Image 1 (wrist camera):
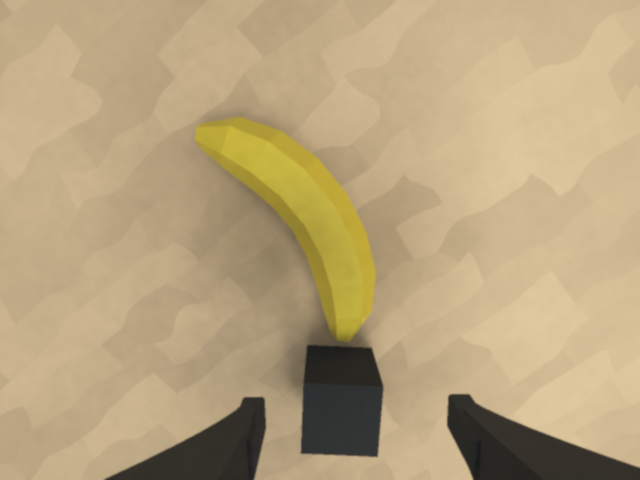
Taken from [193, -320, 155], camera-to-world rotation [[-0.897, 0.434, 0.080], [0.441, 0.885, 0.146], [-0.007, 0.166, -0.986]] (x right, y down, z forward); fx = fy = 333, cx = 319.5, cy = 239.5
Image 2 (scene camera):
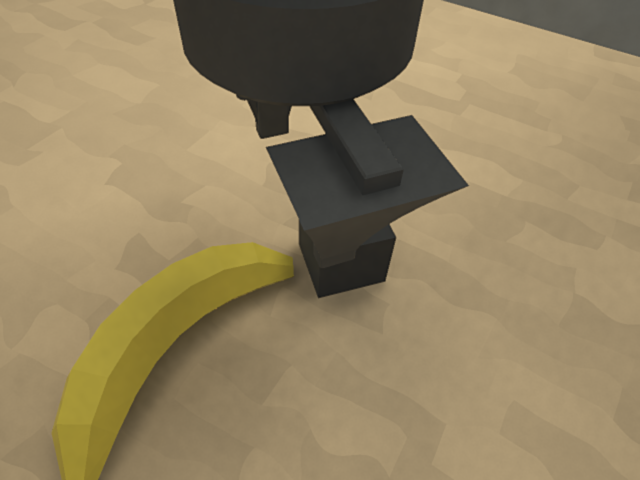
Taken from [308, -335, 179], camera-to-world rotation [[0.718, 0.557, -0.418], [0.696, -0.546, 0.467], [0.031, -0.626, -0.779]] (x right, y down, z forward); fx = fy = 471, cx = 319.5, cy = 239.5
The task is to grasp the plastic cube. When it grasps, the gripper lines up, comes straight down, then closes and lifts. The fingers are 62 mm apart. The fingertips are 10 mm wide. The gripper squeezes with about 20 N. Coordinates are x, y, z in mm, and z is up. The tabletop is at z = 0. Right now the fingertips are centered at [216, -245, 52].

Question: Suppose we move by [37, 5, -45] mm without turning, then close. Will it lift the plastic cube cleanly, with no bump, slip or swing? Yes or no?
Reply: No
